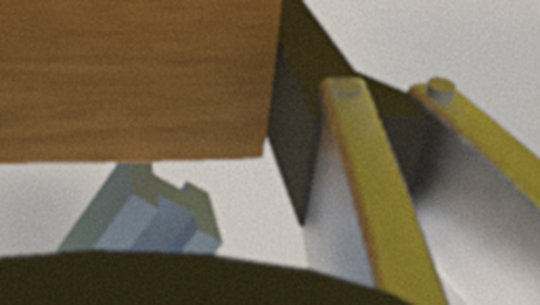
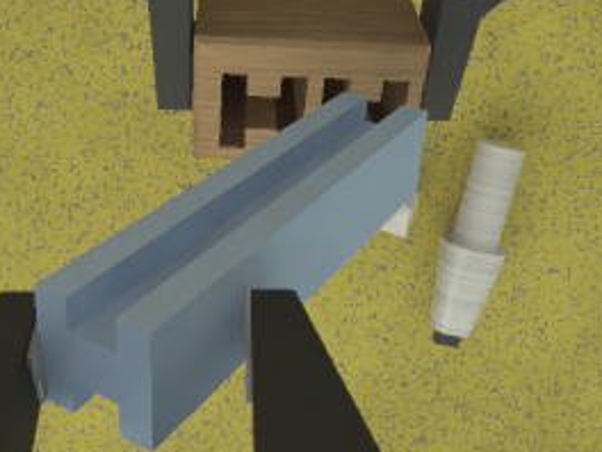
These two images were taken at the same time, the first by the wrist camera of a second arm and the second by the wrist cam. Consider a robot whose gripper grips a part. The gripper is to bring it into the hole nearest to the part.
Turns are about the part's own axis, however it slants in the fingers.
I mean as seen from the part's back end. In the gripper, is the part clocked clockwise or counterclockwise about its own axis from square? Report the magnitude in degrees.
Clockwise, 3.0°
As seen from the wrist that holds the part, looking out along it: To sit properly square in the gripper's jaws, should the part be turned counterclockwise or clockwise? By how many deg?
Counterclockwise, 3.0°
